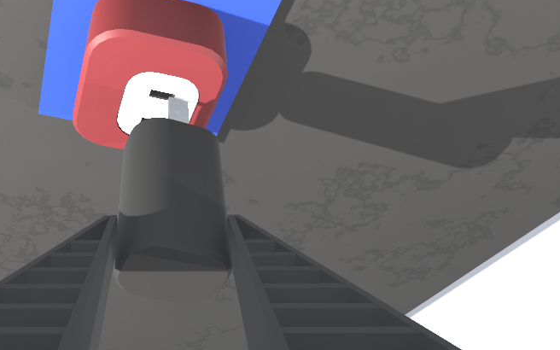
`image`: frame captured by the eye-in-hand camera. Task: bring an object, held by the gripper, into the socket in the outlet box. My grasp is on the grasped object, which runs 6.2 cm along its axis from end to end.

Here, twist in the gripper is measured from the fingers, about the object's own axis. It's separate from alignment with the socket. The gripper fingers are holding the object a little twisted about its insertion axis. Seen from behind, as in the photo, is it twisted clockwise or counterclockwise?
Clockwise

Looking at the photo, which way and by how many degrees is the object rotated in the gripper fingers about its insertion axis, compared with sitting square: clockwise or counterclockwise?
clockwise, 20°

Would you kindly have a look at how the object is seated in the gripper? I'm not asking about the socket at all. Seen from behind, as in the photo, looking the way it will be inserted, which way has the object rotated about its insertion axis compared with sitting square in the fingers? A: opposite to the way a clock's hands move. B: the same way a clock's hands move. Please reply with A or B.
B

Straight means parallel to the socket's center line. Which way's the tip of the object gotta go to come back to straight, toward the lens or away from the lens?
Toward

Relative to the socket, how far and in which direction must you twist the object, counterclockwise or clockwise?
Twist it 4° counterclockwise.

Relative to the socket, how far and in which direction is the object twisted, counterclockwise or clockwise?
It's twisted 4° clockwise.

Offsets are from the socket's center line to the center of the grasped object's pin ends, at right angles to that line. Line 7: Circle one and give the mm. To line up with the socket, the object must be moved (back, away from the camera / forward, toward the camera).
Forward, toward the camera, 0.8 mm

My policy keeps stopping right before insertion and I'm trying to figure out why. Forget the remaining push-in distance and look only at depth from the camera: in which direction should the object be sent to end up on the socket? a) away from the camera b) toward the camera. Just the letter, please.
b

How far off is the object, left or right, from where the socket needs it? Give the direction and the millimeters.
4.6 mm right
